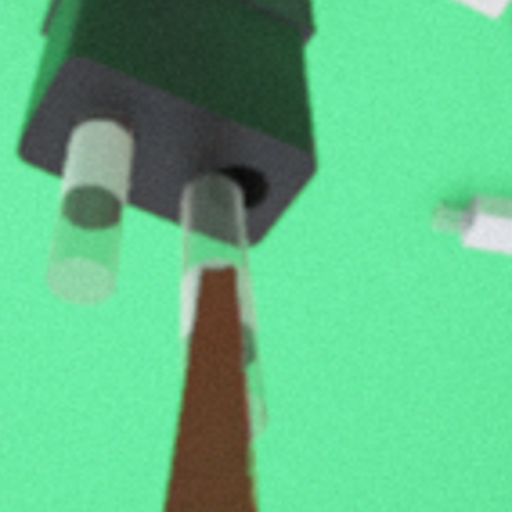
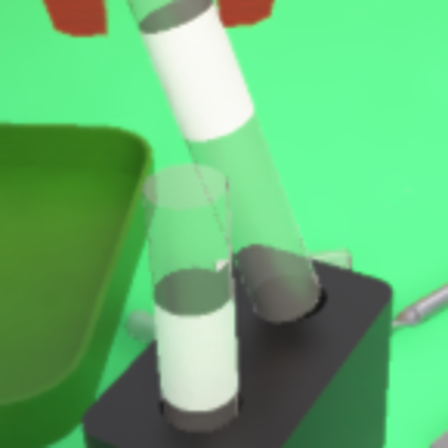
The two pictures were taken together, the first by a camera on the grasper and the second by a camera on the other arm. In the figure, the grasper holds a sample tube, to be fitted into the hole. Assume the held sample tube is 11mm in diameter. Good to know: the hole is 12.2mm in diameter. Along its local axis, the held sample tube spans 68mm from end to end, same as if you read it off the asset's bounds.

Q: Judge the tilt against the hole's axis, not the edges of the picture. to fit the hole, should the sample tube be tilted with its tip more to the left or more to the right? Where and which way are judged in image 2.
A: left

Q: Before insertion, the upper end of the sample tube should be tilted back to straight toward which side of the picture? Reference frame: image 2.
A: Right

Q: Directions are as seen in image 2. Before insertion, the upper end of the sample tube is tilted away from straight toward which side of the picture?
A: Left

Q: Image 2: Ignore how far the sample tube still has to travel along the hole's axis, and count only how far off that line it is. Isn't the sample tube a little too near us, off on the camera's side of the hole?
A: Yes

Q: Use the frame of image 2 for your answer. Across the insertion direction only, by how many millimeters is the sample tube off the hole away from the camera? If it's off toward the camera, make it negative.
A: -5.1 mm

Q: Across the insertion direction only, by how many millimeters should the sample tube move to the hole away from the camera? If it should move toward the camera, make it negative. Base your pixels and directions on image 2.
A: +5.1 mm

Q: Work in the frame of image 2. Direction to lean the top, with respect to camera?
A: Toward the camera.

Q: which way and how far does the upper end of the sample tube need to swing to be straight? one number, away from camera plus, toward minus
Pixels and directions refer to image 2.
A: -2°

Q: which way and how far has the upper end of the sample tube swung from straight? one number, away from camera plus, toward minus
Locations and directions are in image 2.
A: +2°
